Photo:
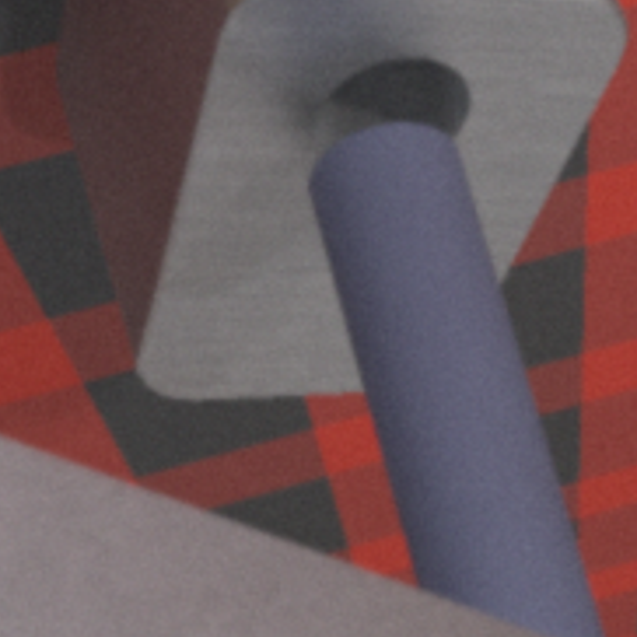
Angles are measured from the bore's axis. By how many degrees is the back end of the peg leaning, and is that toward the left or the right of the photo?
2.4°, toward the left.
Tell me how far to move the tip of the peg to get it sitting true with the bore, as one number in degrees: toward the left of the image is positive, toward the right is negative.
2.4°
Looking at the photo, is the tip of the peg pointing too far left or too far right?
It's pointing too far right.
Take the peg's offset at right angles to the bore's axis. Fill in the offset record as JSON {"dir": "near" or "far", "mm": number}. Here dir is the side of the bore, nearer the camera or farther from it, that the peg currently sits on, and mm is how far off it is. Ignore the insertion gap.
{"dir": "far", "mm": 2}
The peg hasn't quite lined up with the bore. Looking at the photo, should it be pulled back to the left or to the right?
It should be pulled back to the right.
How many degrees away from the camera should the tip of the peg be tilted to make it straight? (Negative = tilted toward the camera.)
3.0°
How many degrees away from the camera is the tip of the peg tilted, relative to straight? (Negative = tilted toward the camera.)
-3.0°
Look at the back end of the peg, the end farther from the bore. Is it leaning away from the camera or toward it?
Away
